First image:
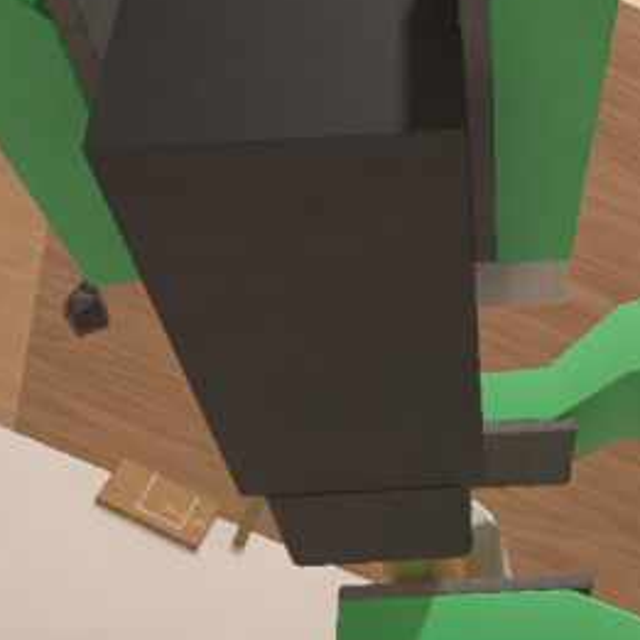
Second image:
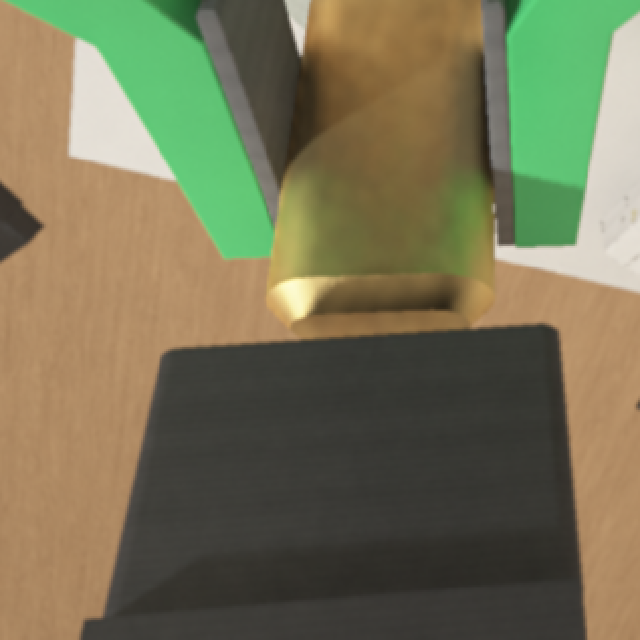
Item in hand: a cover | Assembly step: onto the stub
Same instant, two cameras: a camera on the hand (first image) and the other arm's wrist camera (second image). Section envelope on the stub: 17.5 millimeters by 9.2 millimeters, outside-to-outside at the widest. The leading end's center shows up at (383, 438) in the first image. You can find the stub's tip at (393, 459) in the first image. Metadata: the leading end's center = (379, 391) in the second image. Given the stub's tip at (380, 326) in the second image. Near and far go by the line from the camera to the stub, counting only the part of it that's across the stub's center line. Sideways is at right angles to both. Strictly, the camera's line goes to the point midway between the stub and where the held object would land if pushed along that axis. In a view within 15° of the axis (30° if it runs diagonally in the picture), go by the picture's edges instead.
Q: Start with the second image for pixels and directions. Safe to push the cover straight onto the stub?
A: No. Tilt the cover's rear end 5.6° further from the camera, pivoting on its leading end. Then slide it straight on.
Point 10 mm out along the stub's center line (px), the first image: (375, 412)
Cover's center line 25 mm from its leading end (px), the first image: (356, 306)
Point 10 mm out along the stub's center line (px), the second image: (371, 462)
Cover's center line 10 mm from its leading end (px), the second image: (372, 536)
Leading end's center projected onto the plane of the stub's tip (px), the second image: (383, 327)
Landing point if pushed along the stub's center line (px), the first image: (392, 461)
